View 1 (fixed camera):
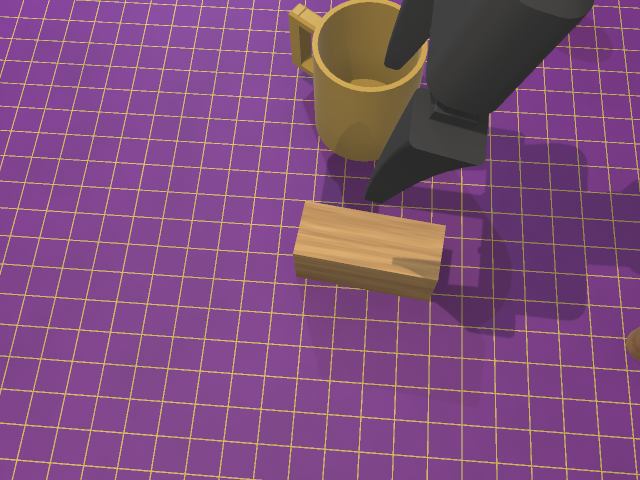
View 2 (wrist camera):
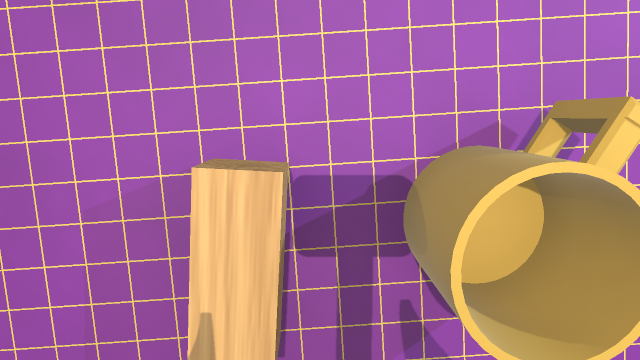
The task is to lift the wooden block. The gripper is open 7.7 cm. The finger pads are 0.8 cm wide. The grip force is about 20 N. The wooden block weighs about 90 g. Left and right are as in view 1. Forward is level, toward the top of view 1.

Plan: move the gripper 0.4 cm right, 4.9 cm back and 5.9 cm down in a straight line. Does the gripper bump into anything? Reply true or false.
false
